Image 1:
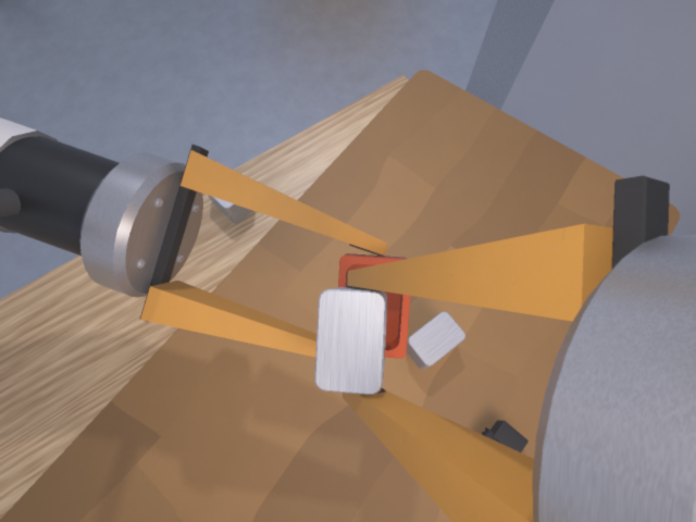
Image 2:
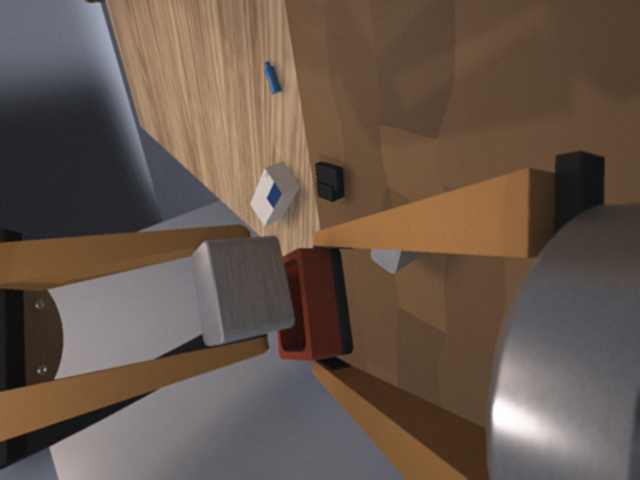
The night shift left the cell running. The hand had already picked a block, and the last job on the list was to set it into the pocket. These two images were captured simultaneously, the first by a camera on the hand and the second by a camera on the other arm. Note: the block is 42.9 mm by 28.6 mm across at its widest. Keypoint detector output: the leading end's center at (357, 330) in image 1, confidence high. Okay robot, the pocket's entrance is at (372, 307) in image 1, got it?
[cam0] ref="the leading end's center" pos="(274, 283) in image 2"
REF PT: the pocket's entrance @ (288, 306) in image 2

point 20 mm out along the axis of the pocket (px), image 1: (372, 315)
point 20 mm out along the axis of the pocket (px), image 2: (250, 309)
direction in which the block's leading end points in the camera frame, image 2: [0.82, -0.08, 0.56]
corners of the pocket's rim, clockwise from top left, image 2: (273, 268), (297, 256), (307, 352), (281, 351)
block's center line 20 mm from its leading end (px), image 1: (353, 336)
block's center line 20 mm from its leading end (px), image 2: (234, 290)
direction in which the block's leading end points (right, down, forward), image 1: [0.12, 0.04, 0.99]
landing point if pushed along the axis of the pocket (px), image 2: (292, 282)
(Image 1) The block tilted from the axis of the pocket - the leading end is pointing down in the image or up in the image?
down
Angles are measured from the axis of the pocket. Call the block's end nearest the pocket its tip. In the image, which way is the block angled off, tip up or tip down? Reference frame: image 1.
Tip down
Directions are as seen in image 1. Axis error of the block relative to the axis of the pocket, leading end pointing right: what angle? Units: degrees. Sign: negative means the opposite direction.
3.0
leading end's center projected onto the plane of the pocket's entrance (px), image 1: (358, 326)
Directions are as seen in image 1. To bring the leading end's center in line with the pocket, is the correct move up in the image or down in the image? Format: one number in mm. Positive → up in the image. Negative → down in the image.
10
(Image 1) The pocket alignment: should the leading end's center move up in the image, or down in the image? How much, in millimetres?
up, 10 mm
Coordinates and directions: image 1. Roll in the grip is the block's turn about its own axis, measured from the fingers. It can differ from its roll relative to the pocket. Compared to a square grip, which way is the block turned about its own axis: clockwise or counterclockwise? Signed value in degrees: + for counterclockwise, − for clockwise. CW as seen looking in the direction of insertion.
-0.2
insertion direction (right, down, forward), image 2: [0.87, 0.01, 0.49]
